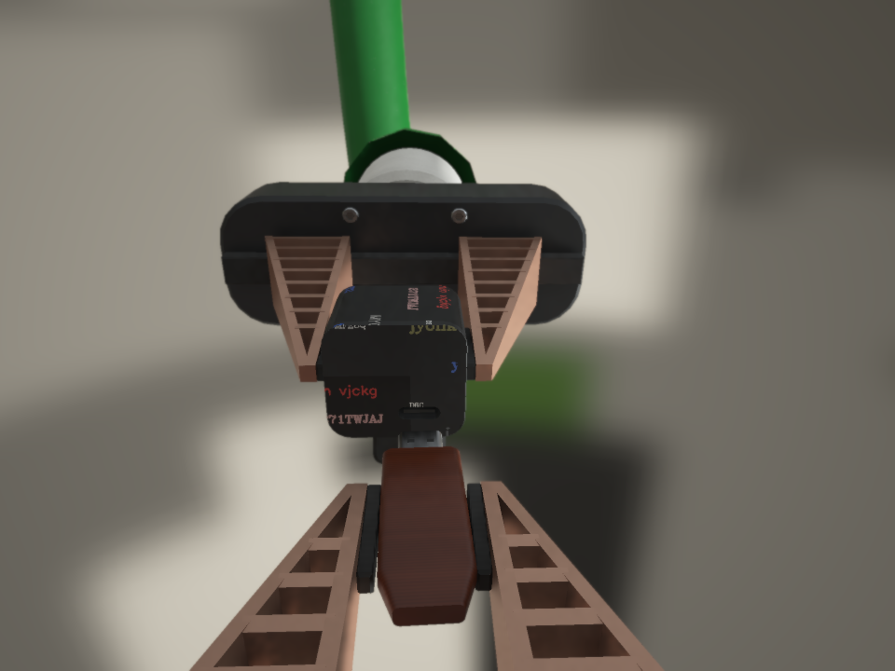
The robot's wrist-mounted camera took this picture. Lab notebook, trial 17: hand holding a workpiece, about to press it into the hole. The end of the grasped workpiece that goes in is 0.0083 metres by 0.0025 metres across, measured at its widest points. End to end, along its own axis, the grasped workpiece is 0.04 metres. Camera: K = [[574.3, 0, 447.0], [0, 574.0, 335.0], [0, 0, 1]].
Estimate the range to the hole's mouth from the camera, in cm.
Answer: 12.2 cm
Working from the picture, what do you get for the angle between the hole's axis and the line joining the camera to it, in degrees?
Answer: 32.8 deg
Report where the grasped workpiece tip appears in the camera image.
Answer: (420, 435)
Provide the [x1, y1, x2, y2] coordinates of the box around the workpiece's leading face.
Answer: [398, 429, 441, 441]
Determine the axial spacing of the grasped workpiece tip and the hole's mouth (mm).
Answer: 10.8 mm
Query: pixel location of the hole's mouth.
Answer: (419, 413)
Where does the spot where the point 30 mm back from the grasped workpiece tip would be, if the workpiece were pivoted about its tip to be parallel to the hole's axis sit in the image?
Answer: (419, 556)
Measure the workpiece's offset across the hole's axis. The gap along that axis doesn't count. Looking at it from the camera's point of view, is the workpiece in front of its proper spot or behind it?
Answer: front
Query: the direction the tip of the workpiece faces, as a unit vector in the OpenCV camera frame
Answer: [-0.07, -0.42, 0.90]
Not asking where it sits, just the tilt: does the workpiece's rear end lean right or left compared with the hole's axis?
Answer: Right
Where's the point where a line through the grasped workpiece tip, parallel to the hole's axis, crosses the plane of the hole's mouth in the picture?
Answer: (420, 405)
